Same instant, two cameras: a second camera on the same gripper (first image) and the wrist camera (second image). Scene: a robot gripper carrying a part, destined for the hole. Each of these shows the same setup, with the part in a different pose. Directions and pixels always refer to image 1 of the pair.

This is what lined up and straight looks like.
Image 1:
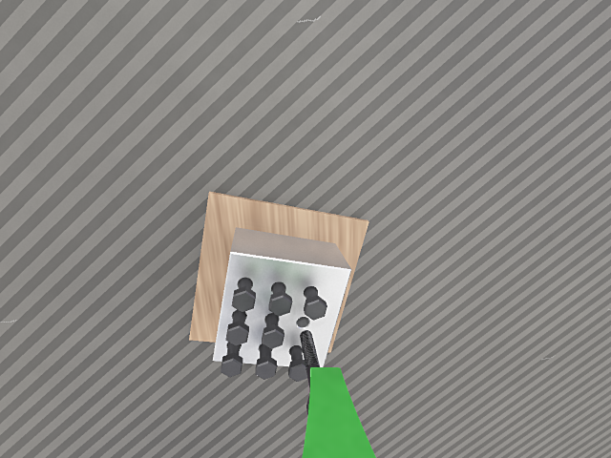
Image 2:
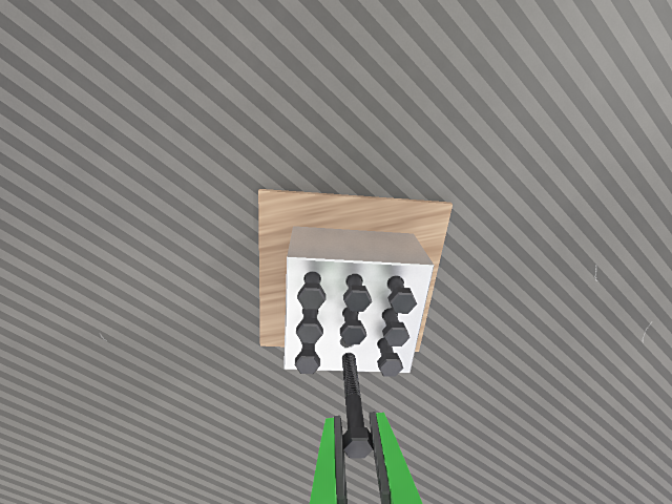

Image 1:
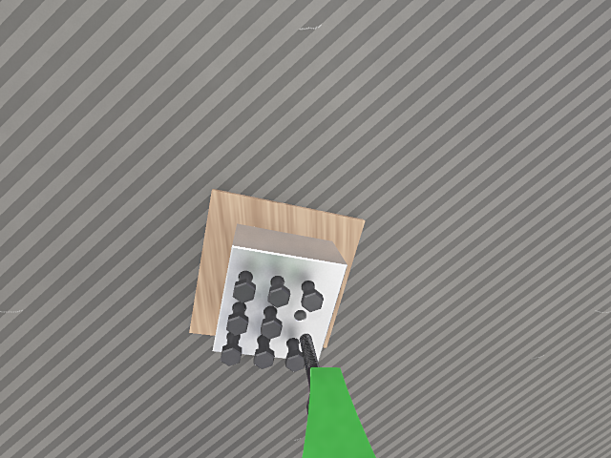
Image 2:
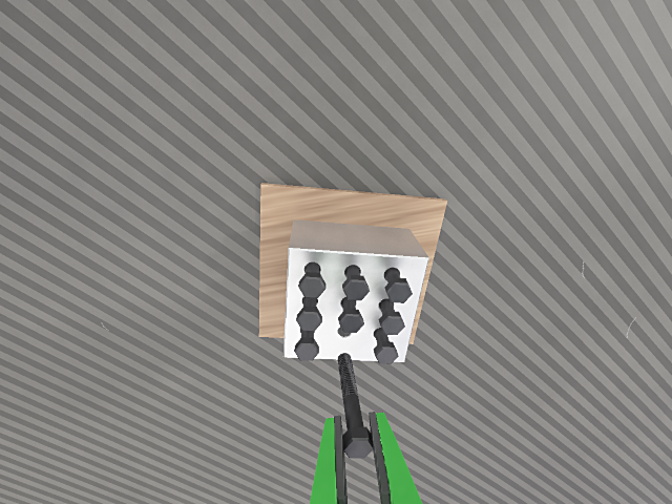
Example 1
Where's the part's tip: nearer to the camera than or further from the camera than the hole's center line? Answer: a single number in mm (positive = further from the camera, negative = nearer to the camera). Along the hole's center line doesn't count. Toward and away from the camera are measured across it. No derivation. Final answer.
1
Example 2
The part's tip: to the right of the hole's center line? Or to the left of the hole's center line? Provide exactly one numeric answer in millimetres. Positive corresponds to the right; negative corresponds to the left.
0
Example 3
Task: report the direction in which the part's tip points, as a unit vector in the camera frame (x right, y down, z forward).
[-0.15, -0.27, 0.95]

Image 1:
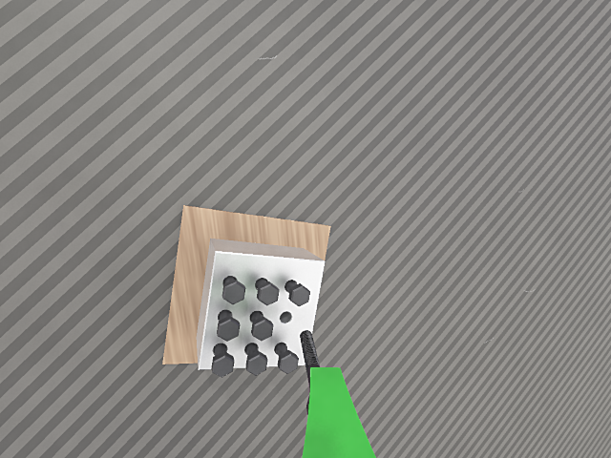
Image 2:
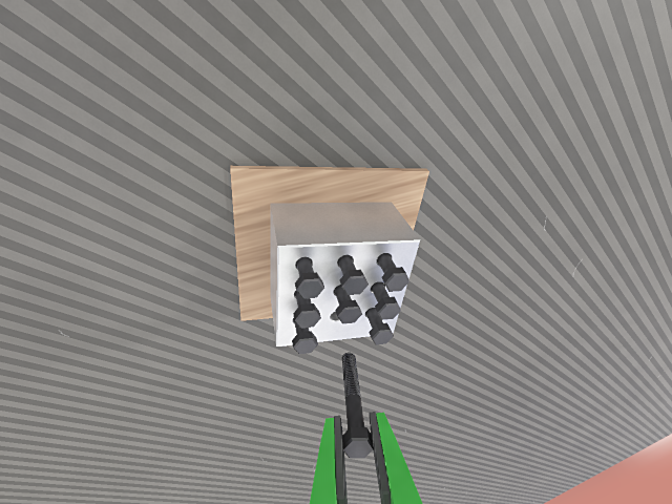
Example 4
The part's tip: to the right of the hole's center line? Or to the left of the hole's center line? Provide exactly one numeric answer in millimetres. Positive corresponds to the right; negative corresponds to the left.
4
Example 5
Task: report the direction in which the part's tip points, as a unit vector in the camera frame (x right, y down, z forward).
[-0.14, -0.32, 0.94]
